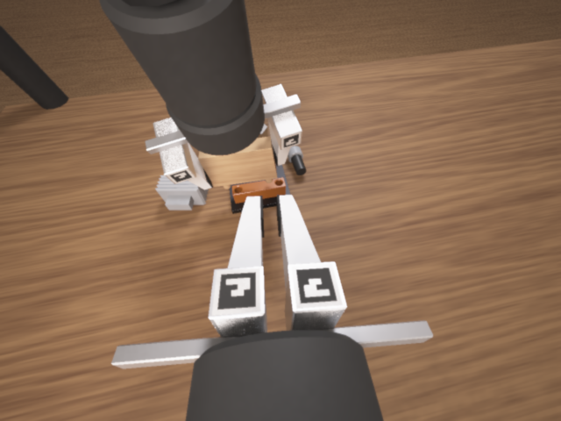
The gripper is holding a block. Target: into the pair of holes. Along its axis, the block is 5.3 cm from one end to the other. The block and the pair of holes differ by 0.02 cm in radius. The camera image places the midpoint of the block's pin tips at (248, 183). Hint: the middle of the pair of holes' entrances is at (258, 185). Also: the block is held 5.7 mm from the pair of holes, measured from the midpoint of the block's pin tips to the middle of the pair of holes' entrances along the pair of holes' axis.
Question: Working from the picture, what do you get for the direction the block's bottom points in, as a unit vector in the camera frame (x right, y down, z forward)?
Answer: [0.11, 0.52, 0.85]

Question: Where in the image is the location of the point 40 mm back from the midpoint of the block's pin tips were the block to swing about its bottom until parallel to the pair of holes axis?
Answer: (242, 156)

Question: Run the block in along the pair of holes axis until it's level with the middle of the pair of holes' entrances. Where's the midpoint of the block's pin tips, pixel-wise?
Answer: (248, 186)

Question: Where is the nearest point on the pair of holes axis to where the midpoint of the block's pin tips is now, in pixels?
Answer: (258, 182)

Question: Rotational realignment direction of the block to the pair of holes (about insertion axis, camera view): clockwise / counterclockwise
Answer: counterclockwise

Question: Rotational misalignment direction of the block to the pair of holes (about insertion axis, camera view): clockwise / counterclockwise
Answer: clockwise

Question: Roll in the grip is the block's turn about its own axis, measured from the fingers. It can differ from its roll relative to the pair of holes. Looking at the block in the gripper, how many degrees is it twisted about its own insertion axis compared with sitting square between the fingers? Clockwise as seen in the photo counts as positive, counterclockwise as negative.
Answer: 13.5°

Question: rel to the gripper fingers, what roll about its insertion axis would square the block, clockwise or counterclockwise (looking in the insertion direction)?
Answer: counterclockwise

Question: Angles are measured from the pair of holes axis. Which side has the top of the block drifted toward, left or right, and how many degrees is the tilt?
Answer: Left, 5.6°

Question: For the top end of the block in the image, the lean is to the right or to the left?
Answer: left
